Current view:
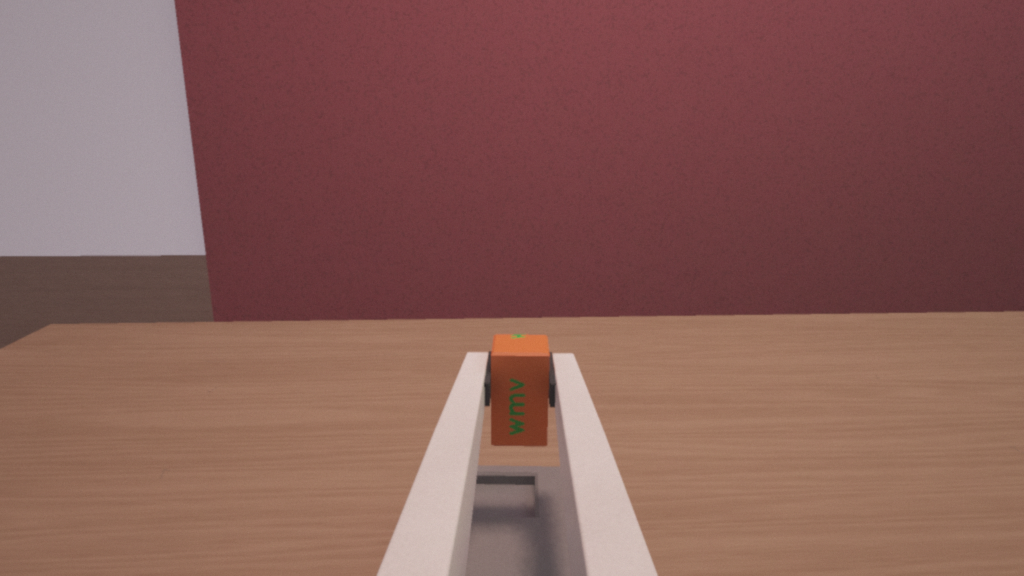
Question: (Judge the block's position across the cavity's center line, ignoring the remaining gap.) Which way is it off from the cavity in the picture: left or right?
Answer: Right

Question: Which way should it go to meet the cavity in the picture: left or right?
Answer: Left

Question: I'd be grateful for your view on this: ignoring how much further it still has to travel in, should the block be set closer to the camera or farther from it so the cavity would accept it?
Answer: farther

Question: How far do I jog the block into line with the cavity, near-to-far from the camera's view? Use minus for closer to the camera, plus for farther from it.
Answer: +8.0 mm
